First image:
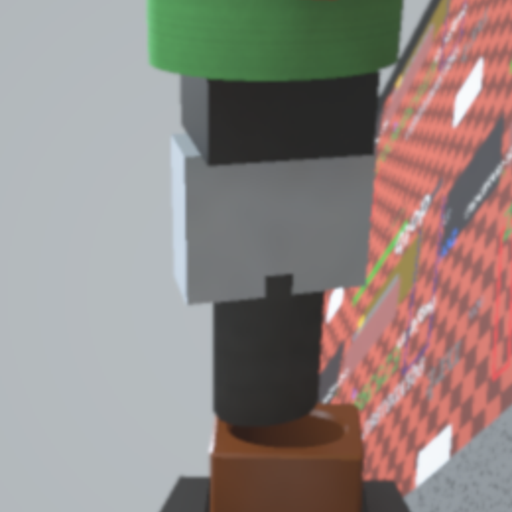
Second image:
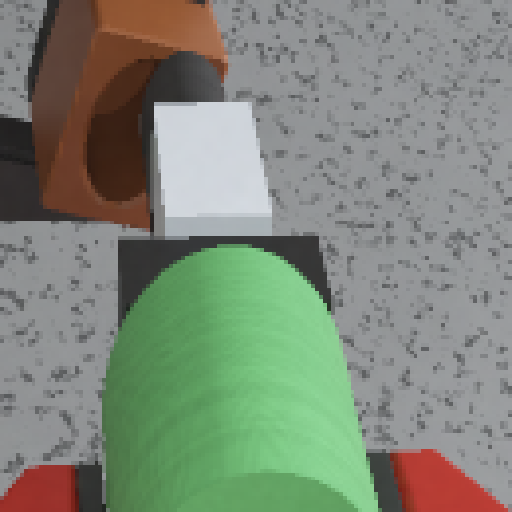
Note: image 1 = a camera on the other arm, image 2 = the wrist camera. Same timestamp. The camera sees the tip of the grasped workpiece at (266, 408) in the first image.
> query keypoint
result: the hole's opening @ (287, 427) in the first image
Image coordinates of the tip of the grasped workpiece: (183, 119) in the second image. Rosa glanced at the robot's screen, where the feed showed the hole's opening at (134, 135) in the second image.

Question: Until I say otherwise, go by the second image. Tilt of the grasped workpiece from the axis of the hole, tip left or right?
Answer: right

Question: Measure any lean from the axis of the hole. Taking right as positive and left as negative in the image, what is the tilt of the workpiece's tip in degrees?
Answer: 3°

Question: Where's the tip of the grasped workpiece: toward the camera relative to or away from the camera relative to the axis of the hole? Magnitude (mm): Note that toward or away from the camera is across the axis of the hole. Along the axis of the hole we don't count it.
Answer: toward, 0.6 mm

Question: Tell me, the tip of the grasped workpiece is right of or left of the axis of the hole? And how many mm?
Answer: right, 5.2 mm

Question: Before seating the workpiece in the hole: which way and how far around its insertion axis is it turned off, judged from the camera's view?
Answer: counterclockwise 17°

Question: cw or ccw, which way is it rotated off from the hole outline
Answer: ccw
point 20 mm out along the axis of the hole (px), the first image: (289, 296)
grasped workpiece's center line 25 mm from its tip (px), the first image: (270, 249)
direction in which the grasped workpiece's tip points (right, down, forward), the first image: [-0.03, 0.89, 0.46]
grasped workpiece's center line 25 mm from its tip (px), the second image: (202, 249)
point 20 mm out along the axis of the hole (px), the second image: (157, 236)
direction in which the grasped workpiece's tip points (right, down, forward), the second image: [-0.07, -0.62, 0.78]
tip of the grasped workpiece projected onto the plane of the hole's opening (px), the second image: (183, 117)
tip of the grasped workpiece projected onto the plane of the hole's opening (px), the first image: (266, 410)
